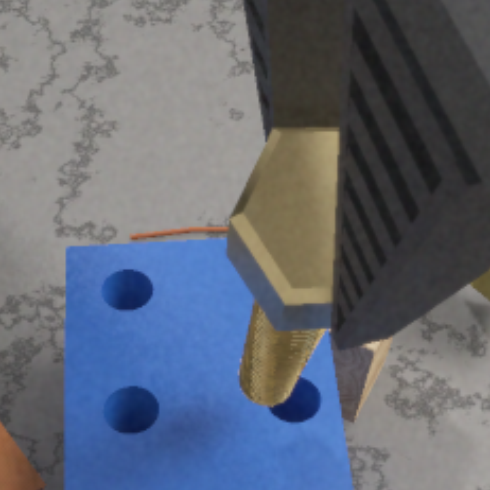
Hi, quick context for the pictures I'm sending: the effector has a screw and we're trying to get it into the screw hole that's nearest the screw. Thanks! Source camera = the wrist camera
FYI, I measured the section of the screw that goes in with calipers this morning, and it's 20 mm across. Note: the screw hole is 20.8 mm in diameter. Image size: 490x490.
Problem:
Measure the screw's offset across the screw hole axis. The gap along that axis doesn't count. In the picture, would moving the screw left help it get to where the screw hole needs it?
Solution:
No
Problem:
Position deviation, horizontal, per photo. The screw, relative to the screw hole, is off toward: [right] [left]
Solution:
Left
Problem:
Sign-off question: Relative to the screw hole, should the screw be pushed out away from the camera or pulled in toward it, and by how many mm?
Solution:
Out away from the camera, 5.1 mm
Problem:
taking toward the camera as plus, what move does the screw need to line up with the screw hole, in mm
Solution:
-5.1 mm
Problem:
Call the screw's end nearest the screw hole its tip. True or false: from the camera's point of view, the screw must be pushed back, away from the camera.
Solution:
True
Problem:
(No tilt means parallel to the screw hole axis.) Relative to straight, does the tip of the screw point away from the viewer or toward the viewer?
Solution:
away
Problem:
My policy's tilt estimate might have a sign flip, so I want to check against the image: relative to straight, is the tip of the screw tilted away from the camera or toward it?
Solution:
The tip is tilted away from the camera.
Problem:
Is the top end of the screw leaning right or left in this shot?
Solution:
Right.
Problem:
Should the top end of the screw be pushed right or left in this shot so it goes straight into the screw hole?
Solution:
Left.
